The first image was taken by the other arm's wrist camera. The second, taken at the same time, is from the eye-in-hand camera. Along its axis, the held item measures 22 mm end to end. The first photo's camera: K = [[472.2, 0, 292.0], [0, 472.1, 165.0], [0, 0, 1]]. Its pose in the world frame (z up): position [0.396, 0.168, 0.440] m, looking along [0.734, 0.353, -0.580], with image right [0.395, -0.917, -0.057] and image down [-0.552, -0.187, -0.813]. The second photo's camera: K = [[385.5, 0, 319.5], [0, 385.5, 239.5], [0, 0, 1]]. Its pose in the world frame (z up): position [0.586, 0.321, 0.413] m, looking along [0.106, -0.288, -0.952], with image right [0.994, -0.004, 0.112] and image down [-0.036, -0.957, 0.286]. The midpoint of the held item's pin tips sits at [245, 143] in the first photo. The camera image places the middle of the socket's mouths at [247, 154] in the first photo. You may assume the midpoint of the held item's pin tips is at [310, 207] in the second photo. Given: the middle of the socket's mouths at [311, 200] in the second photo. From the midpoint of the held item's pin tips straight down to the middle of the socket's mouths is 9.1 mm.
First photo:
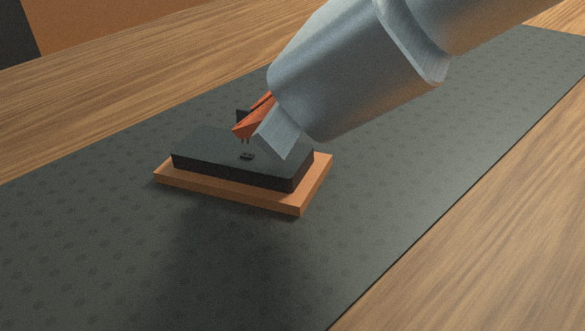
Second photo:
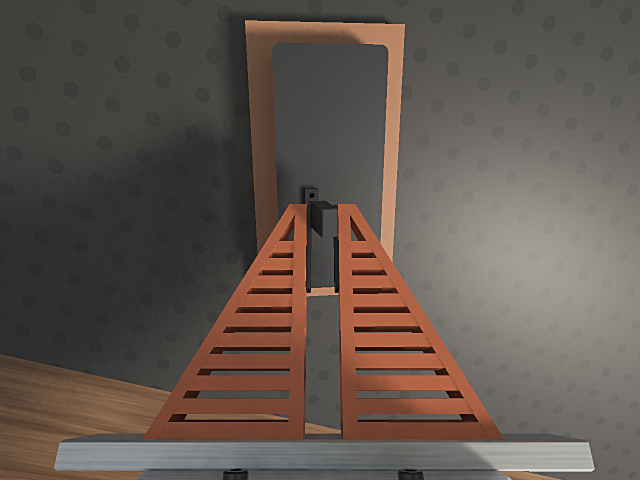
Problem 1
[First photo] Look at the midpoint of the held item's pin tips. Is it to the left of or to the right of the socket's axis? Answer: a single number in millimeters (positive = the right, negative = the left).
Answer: -0.2

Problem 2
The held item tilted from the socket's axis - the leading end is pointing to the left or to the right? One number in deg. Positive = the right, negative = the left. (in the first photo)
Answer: -5

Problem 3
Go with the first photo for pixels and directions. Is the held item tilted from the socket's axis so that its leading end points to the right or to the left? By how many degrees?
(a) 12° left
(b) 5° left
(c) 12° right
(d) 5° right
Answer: b

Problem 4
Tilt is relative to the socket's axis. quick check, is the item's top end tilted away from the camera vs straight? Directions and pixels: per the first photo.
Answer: yes

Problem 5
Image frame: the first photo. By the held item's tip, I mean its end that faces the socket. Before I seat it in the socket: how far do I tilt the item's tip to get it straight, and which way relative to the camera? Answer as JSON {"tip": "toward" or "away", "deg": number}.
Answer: {"tip": "away", "deg": 8}

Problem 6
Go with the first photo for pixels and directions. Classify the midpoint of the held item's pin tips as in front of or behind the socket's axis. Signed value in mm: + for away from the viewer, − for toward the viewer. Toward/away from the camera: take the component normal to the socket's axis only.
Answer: -1.5

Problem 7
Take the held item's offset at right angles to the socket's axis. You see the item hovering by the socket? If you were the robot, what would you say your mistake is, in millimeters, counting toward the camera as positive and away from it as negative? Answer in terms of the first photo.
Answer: +1.5 mm
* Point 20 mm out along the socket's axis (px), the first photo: [243, 126]
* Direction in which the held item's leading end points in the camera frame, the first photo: [-0.01, 0.89, 0.45]
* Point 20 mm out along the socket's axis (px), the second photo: [318, 213]
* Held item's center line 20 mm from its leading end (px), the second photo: [328, 222]
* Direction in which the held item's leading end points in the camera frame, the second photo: [-0.28, -0.28, 0.92]
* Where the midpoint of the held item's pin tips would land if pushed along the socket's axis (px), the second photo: [307, 202]
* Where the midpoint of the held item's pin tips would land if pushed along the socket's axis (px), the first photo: [246, 156]
